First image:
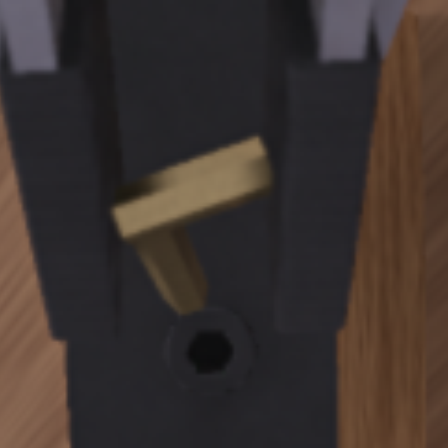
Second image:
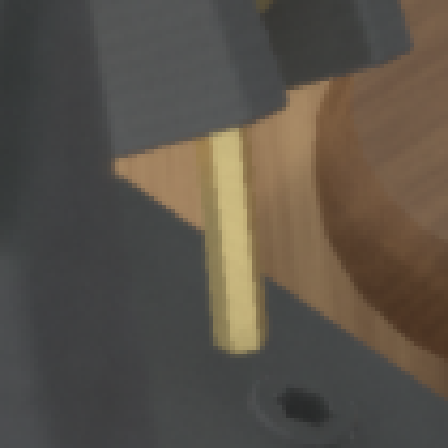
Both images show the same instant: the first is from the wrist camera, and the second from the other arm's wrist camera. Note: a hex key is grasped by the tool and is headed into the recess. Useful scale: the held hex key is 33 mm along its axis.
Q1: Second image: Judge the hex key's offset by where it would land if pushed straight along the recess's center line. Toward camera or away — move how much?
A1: 1.2 mm toward the camera.
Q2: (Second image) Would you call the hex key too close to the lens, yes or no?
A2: No
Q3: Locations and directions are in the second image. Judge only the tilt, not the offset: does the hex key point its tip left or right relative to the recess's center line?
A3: right
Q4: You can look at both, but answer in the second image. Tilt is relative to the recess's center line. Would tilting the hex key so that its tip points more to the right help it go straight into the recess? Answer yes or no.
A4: no
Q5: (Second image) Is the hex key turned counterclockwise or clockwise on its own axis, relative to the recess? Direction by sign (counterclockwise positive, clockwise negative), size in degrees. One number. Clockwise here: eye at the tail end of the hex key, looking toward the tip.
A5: 18
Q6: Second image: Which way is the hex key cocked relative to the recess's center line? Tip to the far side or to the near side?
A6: near side
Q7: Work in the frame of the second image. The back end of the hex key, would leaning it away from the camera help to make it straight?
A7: No
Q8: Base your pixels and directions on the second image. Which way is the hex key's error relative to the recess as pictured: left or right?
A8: Left
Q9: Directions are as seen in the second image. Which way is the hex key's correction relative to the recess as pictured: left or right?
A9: Right
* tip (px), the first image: x=187, y=294
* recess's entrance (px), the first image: x=210, y=352
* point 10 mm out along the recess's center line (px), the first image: x=209, y=368
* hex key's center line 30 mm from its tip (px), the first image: x=146, y=210
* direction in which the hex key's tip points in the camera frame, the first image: [0.09, 0.27, 0.96]
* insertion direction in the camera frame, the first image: [0.01, -0.07, 1.00]
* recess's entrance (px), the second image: x=305, y=404
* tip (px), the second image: x=241, y=343
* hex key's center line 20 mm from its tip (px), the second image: x=222, y=141
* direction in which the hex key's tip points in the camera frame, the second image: [0.03, 0.81, 0.58]
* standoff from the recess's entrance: 3.5 mm
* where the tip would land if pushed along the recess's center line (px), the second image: x=233, y=372
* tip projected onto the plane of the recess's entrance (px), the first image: x=188, y=290
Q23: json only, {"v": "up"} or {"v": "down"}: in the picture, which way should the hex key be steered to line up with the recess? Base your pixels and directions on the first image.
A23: {"v": "down"}
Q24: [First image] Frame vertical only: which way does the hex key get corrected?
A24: Toward the bottom
